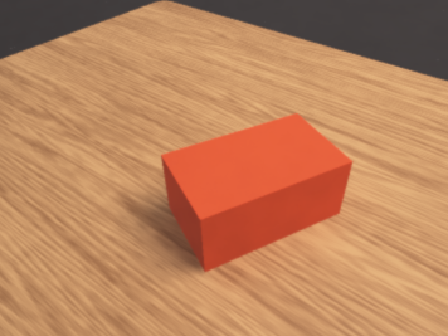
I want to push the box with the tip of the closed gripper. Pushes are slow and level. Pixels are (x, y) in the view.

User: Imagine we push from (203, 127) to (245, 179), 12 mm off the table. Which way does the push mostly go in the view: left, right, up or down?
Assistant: down

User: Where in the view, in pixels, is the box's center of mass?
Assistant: (255, 185)

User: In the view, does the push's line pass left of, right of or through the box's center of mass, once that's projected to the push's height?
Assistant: Through it

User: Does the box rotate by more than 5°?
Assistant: No.
